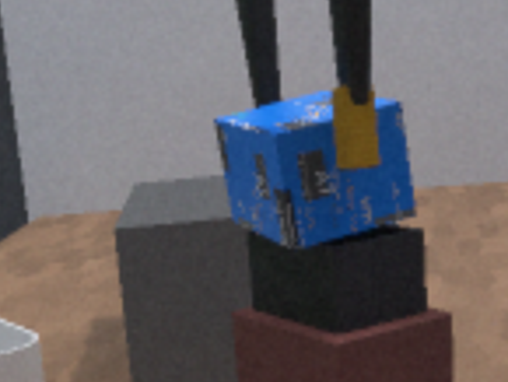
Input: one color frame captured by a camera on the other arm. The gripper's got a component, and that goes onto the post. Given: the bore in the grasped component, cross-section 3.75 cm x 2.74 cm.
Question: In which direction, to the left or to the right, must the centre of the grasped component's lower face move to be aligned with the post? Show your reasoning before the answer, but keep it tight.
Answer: Bottom at (320,219), post at (332,230)
Gap along the axis ≈ 2.4 mm
Pushed straight on, it lands at (320,229)
Its miss has a component of 11.6 px to the left
Scale that way ≈ 4.2 px/mm
Offset = 11.6 / 4.2 = 2.8 mm
=> right
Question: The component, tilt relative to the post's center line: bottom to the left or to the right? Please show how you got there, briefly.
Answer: Bottom at (320,219)
20 mm back along its center line: (306,137)
If it were straight, that would be at (314,135)
The difference has a component of 7.9 px to the left
At about 4.27 px/mm, that's 7.9 / 4.27 = 1.9 mm
Its back end leans asin(1.9 / 20) = 5° that way, so its bottom points to the right
=> right
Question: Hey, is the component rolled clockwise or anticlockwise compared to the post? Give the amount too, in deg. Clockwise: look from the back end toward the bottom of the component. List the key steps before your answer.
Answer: Across its bottom, its midline runs from (261,235) to (377,203)
Matched to the post, that would run from (268,237) to (369,201)
So it's rolled about 12° clockwise
=> clockwise, 12 degrees
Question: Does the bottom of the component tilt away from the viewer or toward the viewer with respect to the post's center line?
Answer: away
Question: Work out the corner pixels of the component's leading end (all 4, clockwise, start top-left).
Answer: (233,222), (342,191), (416,216), (294,251)
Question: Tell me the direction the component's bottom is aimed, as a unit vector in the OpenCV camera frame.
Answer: [0.21, 0.92, 0.34]
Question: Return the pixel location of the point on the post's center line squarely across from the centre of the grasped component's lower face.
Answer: (331,220)
